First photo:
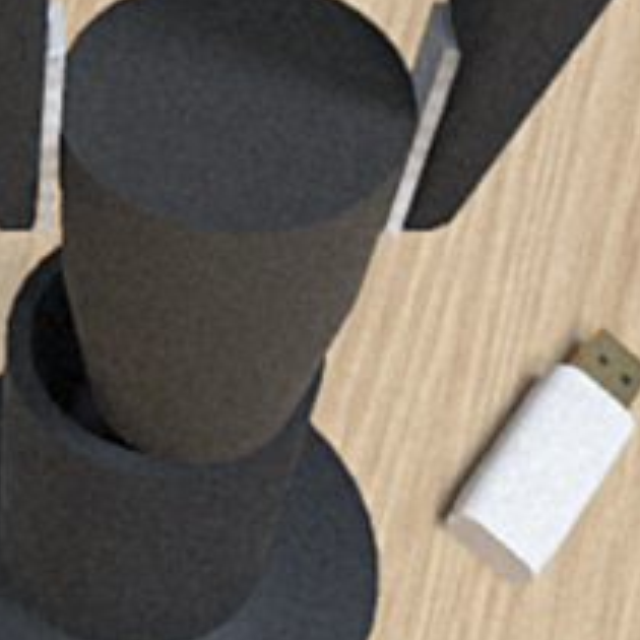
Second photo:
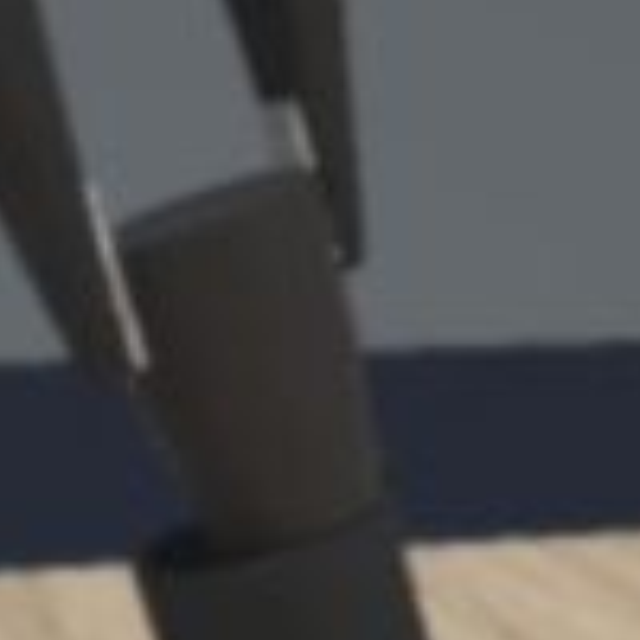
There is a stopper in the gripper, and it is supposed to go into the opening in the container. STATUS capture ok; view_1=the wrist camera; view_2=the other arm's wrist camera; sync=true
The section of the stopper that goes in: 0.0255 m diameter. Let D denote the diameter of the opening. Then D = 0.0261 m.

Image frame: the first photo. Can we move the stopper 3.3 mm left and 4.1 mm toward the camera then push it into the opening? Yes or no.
No. That move goes the wrong way. Swing the stopper's tail end 2 degrees right, pivoting on its leading end. Shift the stopper 3.3 mm left and 4.1 mm away from the camera. Then push it straight in.
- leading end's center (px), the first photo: (193, 378)
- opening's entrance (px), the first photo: (165, 341)
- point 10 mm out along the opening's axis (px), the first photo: (176, 275)
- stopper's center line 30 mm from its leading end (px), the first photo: (226, 152)
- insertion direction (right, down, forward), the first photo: [0.00, 0.48, 0.88]
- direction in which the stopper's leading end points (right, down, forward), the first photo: [0.03, 0.50, 0.87]
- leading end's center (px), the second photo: (297, 517)
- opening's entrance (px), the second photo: (258, 527)
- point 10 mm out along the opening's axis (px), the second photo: (233, 445)
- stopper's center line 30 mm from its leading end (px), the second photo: (211, 263)
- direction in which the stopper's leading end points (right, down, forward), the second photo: [0.33, 0.89, 0.32]
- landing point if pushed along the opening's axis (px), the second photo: (298, 521)
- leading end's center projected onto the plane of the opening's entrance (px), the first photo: (193, 381)
